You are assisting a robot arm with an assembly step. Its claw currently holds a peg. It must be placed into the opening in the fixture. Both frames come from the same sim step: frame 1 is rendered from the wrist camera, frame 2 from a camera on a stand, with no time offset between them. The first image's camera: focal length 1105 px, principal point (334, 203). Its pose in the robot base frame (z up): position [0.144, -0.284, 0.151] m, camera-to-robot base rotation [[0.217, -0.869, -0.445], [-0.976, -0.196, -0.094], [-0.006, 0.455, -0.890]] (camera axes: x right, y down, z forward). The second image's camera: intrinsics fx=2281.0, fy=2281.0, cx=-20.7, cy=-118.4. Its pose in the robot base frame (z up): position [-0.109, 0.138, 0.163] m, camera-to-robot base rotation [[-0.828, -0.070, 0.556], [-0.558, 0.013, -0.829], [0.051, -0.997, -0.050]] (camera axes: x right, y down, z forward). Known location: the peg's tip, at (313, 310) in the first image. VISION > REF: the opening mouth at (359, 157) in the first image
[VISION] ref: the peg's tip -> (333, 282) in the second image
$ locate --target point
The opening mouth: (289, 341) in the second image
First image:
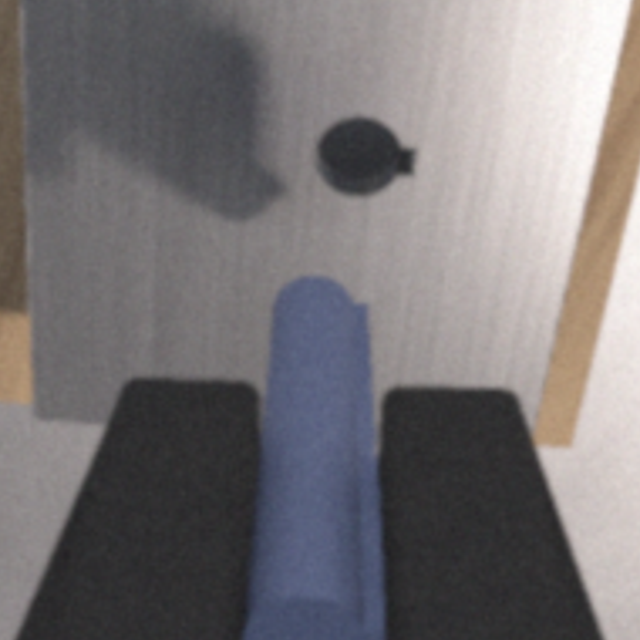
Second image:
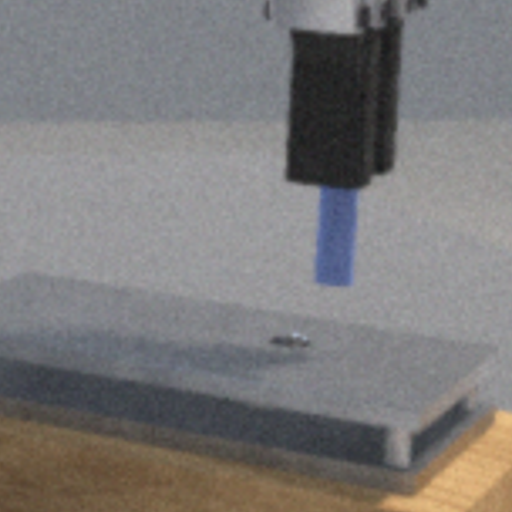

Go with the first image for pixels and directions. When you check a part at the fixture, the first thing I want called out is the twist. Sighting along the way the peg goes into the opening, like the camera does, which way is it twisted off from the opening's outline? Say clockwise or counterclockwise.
counterclockwise

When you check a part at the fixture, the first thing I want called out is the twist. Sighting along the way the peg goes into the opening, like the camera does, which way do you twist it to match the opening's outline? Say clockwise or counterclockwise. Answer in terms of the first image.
clockwise

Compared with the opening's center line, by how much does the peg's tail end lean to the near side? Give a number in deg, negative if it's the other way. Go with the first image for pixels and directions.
-0.1

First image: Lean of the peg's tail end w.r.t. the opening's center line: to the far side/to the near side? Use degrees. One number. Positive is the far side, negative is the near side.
0.1

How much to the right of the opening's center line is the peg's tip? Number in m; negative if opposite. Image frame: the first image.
-0.0045

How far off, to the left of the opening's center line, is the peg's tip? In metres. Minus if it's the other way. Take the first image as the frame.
0.0045

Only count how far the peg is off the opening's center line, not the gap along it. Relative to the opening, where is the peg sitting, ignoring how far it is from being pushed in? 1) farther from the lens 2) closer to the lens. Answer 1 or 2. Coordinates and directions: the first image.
1

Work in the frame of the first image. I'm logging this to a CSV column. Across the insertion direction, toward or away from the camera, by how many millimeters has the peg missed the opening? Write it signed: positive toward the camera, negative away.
-9.6
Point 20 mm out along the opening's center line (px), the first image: (362, 252)
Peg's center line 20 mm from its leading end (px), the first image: (310, 444)
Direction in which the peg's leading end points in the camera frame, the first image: [0.00, -0.46, 0.89]
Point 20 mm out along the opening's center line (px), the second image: (294, 247)
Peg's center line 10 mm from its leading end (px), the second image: (336, 234)
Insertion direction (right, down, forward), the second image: [-0.05, 1.00, 0.05]
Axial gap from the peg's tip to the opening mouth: 0.0147 m
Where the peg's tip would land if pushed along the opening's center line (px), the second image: (329, 352)
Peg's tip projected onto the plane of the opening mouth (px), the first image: (316, 237)

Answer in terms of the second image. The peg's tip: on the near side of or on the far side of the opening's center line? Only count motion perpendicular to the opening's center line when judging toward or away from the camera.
Near side

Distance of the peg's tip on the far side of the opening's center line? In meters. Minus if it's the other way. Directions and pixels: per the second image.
-0.0065
